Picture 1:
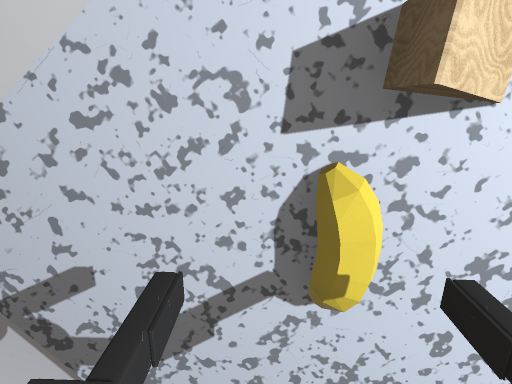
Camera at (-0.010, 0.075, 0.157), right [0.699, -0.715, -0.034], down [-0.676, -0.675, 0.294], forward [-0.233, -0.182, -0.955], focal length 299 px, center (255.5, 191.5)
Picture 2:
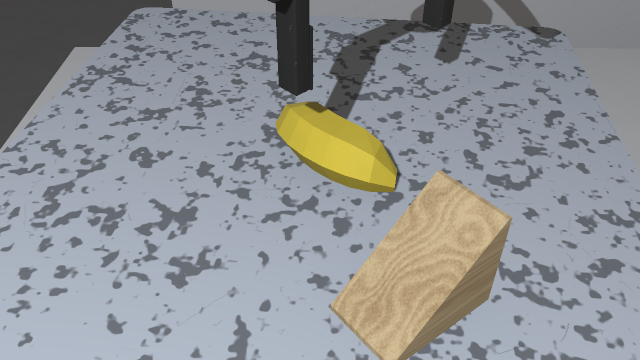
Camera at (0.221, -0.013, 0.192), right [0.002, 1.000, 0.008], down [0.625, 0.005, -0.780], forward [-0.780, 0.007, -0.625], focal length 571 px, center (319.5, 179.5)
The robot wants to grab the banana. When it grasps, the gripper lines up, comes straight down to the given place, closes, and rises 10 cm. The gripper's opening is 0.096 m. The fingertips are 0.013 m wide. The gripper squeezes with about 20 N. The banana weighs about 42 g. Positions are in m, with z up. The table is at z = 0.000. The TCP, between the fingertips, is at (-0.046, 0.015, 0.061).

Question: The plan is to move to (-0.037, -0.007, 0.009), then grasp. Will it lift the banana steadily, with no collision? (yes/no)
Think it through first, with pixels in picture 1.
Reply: Open fingertips: (250, 245) and (428, 249)
Their height above the table: 0.009 m
Way in: clear.
The fingers overlap it by 0.019 m from their tips.
Width at the pads: 0.033 m
Once gripped, the pads press on it head-on.
Weight: about 42 g
Center of mass: (344, 246), 0.002 m horizontally from the middle of where it's gripped
The pads can hold that.
Answer: yes

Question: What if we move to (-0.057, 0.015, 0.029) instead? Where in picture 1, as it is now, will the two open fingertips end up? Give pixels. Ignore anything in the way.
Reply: (187, 259) and (386, 264)

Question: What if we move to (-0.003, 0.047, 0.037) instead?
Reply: (208, 138) and (452, 141)
